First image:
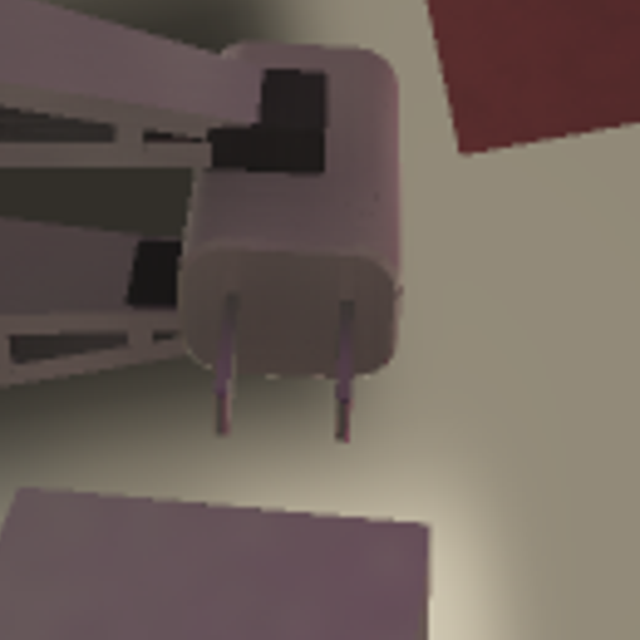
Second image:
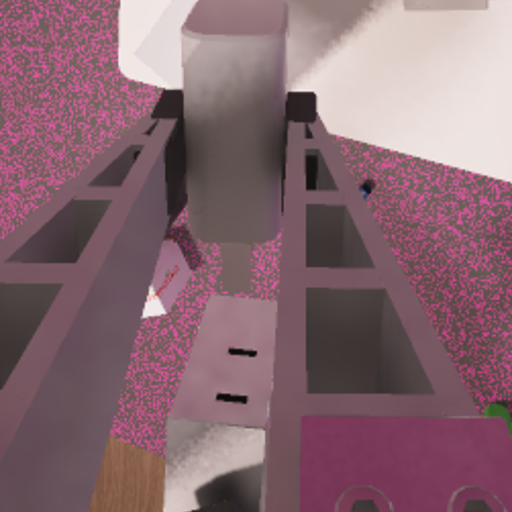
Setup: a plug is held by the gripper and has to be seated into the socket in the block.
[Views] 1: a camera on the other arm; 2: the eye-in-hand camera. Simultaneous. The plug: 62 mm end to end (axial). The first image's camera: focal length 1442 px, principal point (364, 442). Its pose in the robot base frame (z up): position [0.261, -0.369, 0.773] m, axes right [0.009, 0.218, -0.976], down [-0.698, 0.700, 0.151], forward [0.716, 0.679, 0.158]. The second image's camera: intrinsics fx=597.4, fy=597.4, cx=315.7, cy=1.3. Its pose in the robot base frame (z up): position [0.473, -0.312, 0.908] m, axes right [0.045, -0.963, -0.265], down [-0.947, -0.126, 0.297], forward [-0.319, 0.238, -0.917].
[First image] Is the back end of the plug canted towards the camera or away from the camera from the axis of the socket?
Away
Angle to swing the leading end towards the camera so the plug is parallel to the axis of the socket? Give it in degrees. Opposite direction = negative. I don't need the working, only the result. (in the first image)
-3.9
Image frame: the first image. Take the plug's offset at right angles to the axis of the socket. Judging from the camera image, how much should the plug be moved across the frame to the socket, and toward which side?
7.6 mm toward the left
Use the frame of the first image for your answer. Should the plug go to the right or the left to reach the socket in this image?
The left
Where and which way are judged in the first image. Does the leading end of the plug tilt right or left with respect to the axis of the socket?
Right
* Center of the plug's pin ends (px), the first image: (282, 419)
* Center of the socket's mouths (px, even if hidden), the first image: (165, 554)
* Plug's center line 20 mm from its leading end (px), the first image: (290, 300)
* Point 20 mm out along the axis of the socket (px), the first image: (209, 406)
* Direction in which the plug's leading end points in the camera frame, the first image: [-0.01, 0.69, -0.72]
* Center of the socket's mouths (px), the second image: (237, 374)
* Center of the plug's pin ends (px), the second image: (239, 269)
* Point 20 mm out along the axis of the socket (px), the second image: (242, 295)
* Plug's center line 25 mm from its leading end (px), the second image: (239, 176)
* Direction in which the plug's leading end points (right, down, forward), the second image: [-0.04, 0.95, 0.32]
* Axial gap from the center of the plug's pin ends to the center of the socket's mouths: 0.0210 m
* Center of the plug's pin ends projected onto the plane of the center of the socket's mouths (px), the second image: (234, 348)
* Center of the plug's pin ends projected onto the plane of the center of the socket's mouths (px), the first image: (243, 575)
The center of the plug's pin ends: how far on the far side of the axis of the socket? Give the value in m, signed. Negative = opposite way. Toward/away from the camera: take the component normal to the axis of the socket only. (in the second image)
0.0075
